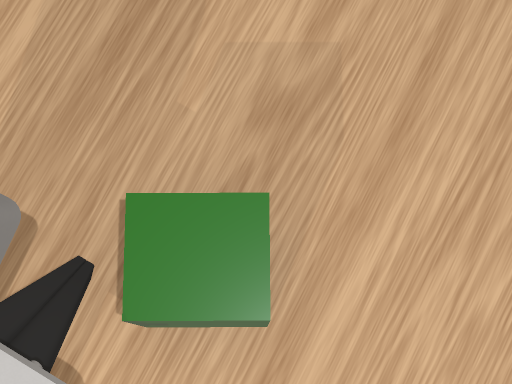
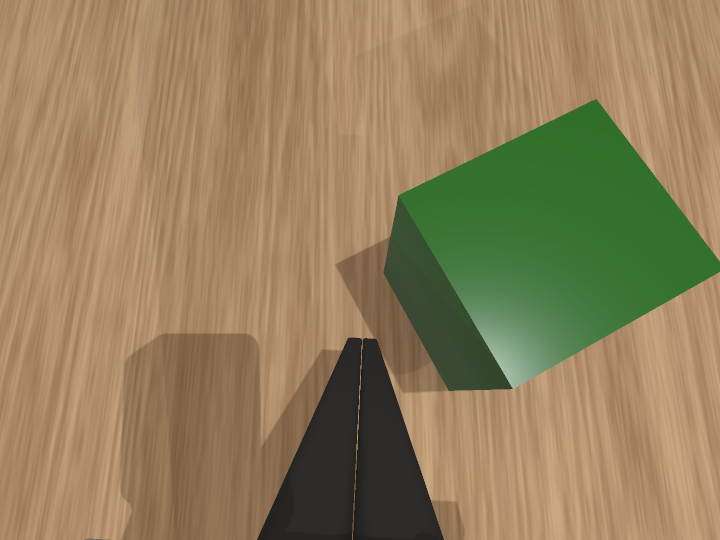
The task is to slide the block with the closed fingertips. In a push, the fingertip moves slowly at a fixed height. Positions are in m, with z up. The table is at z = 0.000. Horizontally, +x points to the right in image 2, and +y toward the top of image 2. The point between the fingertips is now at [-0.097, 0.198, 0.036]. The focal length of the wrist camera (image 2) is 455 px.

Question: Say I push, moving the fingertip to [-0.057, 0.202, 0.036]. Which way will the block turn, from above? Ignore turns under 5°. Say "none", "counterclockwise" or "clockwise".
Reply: counterclockwise

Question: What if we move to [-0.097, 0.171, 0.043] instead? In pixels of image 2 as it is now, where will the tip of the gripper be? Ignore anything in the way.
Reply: [362, 452]

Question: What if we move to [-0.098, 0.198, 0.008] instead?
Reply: [358, 356]

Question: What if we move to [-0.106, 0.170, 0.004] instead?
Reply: [337, 442]

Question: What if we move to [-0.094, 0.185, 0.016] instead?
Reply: [371, 396]

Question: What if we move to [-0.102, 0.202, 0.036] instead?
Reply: [344, 336]

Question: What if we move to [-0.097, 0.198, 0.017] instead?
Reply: [362, 354]

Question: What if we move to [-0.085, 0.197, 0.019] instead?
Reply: [400, 359]
